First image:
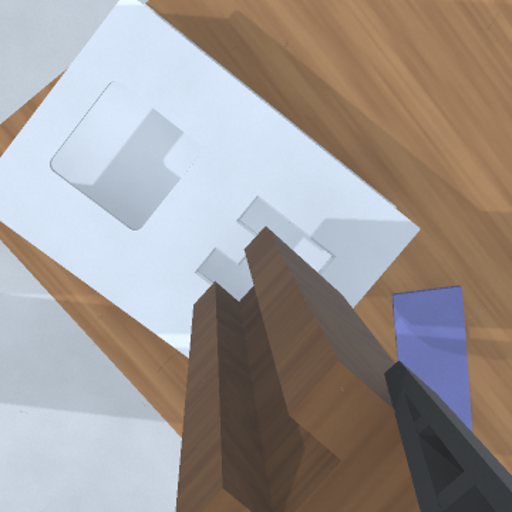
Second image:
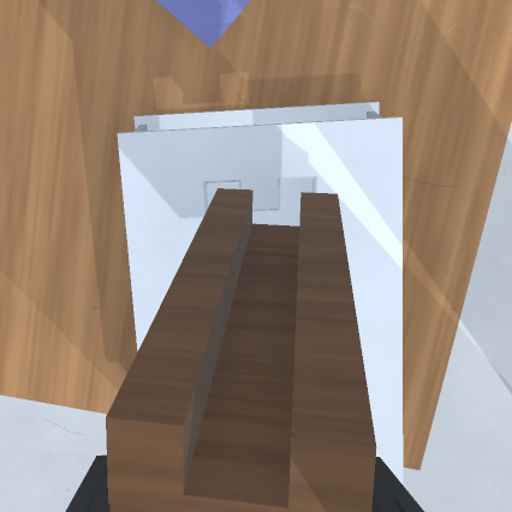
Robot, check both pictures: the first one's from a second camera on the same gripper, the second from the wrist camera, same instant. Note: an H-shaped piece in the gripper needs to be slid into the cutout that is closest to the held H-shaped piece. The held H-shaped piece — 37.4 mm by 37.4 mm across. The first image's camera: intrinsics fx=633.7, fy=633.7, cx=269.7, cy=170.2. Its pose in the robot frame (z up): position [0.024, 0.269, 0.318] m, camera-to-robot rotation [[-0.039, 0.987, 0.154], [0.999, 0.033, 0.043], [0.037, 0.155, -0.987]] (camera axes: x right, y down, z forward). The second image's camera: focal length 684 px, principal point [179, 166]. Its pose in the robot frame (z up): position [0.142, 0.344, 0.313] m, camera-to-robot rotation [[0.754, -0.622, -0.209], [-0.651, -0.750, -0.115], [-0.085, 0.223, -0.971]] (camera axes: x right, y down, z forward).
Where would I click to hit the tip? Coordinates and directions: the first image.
[268, 299]
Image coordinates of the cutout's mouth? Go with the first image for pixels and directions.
[265, 264]
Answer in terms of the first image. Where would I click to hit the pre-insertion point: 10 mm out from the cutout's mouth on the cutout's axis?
[266, 272]
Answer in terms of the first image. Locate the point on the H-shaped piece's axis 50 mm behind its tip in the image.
[285, 350]
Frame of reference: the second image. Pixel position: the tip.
[275, 247]
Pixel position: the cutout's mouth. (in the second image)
[261, 232]
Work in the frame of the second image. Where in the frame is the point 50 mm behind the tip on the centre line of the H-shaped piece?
[265, 315]
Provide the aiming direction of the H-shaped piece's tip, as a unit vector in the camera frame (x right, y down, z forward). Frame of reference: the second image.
[0.18, -0.23, 0.96]
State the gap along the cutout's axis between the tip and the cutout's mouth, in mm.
25.6 mm
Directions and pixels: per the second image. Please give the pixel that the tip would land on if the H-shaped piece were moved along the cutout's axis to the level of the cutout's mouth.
[271, 222]
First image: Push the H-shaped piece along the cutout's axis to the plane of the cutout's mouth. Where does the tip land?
[266, 276]
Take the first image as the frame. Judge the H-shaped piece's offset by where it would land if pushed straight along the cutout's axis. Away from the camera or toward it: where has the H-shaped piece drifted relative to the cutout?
Away from it
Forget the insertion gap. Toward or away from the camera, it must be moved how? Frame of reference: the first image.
Toward the camera
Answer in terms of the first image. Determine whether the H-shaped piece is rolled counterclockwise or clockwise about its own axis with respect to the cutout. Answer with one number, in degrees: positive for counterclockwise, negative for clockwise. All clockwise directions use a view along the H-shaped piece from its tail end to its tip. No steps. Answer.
-4
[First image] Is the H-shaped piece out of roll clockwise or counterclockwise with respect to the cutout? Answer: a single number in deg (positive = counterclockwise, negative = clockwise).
-4
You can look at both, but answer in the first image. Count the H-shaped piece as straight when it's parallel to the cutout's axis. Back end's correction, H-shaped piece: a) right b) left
b
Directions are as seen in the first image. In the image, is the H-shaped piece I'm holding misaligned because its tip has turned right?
No
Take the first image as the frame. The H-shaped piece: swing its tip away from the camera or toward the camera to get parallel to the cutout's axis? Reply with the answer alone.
toward
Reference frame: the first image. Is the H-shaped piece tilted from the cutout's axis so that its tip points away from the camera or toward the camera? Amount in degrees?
away, 4 degrees
